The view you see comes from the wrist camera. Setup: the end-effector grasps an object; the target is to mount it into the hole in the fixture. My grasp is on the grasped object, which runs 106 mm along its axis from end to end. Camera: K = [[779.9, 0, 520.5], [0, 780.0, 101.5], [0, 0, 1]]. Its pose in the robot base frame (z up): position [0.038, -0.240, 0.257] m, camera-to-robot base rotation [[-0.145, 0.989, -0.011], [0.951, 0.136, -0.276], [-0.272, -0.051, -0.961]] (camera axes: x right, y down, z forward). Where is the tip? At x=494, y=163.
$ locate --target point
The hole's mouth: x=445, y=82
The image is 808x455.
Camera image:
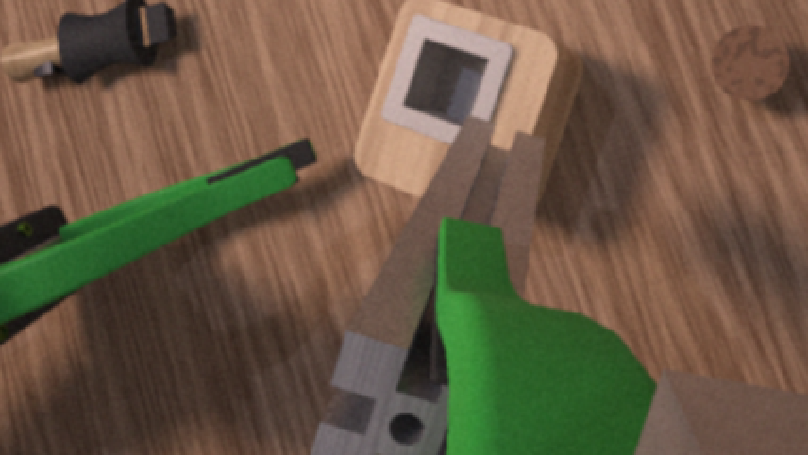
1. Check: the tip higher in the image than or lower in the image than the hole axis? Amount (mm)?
Lower, 20.7 mm
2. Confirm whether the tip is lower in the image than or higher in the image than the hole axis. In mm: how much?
Lower, 20.7 mm
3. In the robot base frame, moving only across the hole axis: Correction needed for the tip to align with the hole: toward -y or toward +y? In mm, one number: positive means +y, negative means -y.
-27.7
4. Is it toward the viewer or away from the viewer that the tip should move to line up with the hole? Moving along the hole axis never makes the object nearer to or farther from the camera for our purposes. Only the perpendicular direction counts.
Away
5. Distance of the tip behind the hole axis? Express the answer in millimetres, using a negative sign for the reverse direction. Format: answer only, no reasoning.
-26.5
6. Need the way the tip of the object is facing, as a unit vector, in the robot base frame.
[-0.24, -0.24, -0.94]
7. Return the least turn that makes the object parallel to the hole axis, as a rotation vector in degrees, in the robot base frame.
[14, -14, 0]
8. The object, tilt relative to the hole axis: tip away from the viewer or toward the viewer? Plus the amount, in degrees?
Away, 13°
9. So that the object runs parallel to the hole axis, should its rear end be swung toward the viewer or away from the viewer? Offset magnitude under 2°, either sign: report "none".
Away
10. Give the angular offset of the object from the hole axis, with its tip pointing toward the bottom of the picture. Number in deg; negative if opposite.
-15
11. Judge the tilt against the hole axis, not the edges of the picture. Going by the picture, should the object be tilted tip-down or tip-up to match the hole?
tip-down
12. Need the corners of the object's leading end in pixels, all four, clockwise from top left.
x=468, y=114, x=545, y=139, x=521, y=211, x=445, y=187
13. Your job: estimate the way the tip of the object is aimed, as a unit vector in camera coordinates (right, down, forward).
[0.07, -0.22, 0.97]
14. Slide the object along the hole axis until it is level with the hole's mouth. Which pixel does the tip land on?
x=525, y=161
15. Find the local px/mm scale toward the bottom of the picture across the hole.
3.4
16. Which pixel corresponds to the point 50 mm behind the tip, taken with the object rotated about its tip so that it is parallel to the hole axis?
x=414, y=170
